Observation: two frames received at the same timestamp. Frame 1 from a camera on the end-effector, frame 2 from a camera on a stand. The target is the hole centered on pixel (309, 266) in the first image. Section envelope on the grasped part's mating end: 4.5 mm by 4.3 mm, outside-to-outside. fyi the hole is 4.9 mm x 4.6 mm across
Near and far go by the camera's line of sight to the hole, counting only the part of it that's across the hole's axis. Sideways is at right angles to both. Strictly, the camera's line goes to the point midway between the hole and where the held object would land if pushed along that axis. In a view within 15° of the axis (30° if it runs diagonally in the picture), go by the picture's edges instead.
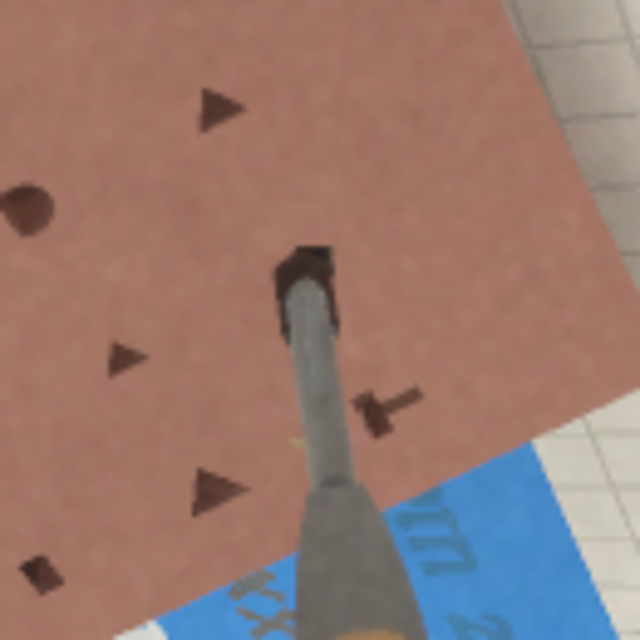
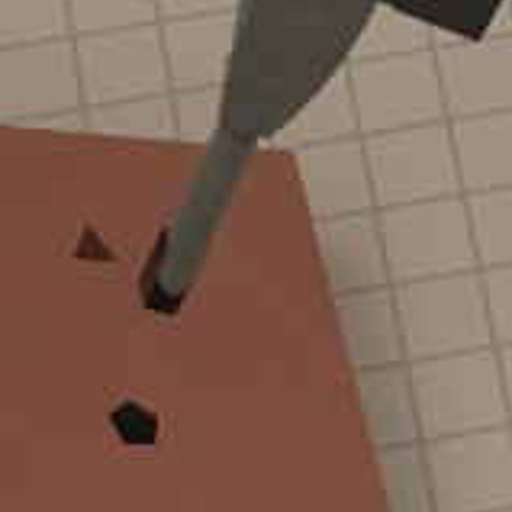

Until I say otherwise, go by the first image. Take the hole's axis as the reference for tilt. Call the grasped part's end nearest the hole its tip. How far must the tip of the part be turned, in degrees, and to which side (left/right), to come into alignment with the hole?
8 degrees, left
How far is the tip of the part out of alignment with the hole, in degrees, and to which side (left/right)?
8 degrees, right
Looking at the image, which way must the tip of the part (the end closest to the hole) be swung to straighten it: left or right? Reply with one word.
left
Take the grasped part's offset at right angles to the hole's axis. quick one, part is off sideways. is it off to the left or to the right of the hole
to the left
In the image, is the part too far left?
Yes
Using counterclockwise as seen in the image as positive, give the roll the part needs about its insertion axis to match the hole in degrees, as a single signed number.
19
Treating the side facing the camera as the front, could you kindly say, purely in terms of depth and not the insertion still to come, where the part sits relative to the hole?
In front of it
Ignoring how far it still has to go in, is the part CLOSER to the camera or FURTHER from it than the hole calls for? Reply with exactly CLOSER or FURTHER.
CLOSER
